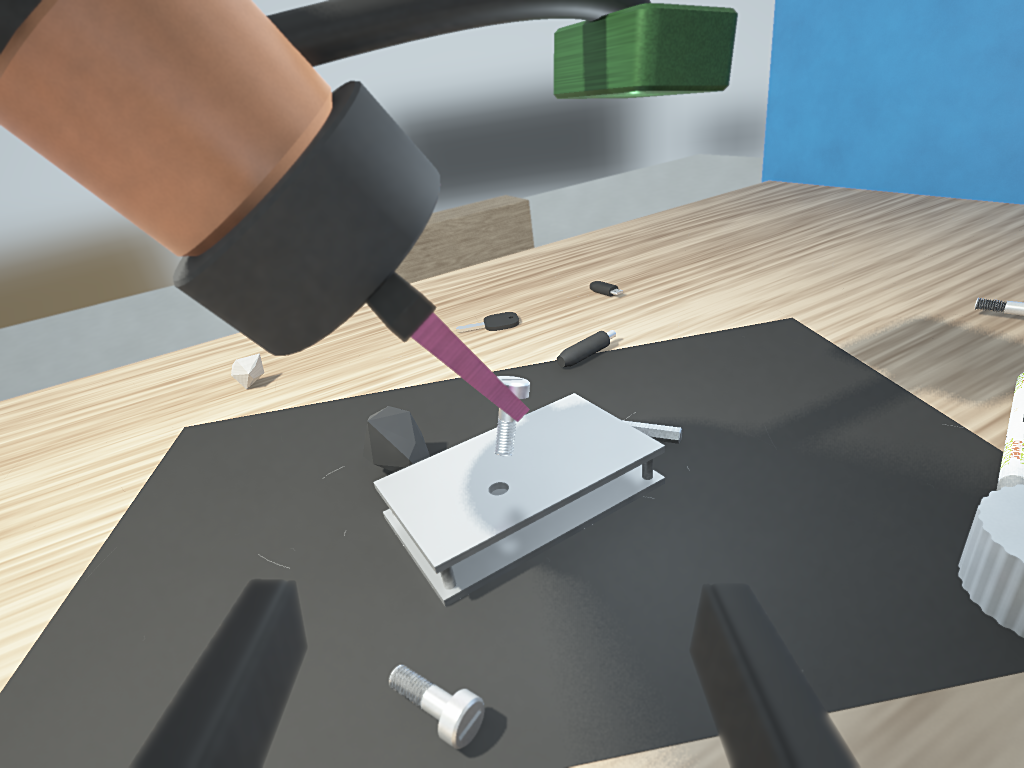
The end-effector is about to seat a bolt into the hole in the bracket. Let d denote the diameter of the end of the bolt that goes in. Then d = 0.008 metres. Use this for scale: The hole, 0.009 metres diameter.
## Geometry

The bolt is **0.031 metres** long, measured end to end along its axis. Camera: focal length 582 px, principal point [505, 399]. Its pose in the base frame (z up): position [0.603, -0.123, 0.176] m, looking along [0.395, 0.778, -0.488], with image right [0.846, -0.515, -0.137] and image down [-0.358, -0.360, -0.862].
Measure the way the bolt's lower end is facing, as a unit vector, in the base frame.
[-0.34, -0.12, -0.93]

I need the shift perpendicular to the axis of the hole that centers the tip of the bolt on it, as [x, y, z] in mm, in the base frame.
[-4.6, 1.2, 0.0]

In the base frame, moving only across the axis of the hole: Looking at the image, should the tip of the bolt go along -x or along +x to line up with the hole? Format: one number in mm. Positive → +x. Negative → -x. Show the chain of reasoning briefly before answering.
Move right ≈ -4.7 mm, along [0.91, -0.42, 0.00]
Move farther from the camera ≈ -0.9 mm, along [0.42, 0.91, 0.00]
x: -4.7 × 0.91 + -0.9 × 0.42 = -4.7 mm
Answer: -4.7

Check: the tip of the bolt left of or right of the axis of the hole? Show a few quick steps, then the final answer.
Lower end at [503, 453], hole at [498, 488]
Gap along the axis ≈ 16.8 mm
Pushed straight in, it lands at [509, 485]
Its miss has a component of 10.9 px right
Scale that way ≈ 2.33 px/mm
Offset = 10.9 / 2.33 = 4.7 mm
Answer: Right

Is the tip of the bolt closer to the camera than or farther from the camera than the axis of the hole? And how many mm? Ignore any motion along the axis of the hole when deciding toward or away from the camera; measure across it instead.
0.9 mm farther

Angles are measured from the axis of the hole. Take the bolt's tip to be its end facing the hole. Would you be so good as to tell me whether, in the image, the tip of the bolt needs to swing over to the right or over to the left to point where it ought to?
It needs to swing 15° over to the right.

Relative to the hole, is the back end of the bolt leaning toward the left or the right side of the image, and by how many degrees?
Toward the right side, 15 degrees

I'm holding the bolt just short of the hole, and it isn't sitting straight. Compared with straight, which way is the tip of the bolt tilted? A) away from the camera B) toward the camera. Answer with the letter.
B

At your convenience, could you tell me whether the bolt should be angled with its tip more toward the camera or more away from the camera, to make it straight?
Away

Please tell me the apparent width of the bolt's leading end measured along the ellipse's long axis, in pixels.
18

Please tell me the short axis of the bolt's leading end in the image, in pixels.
6

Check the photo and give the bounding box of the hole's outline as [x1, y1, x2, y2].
[488, 482, 508, 495]

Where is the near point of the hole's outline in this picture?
[499, 495]

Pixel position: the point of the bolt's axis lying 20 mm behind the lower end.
[508, 407]

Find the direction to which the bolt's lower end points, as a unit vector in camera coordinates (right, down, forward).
[-0.10, 0.97, 0.23]

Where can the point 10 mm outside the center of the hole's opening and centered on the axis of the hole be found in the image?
[495, 469]

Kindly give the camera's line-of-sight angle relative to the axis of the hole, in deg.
52

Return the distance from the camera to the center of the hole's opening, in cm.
25.2 cm

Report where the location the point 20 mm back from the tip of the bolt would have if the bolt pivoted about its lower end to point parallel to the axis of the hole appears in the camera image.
[496, 412]
